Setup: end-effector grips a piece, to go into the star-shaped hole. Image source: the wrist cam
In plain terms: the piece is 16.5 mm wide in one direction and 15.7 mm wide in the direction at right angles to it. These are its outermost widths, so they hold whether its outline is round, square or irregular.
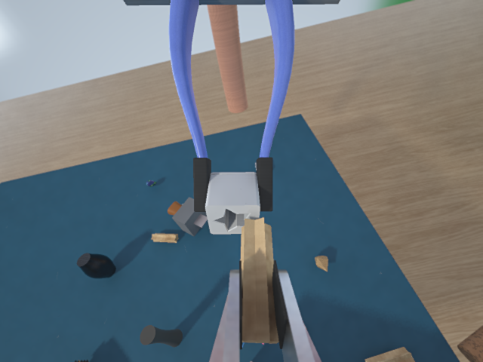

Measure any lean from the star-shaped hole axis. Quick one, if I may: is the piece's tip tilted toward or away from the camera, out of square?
Toward

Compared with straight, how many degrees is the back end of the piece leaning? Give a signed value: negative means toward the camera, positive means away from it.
+6°

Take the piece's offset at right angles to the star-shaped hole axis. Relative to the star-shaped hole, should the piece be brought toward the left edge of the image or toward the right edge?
It should be brought toward the left edge.

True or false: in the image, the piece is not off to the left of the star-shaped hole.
True

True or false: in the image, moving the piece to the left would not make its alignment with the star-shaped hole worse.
True

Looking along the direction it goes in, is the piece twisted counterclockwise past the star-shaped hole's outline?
Yes.

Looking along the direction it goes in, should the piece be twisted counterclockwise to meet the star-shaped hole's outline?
No.

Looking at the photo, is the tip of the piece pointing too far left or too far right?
It's pointing too far right.

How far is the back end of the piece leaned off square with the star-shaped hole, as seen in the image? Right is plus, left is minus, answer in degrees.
-2°

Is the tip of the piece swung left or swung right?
It's swung right.
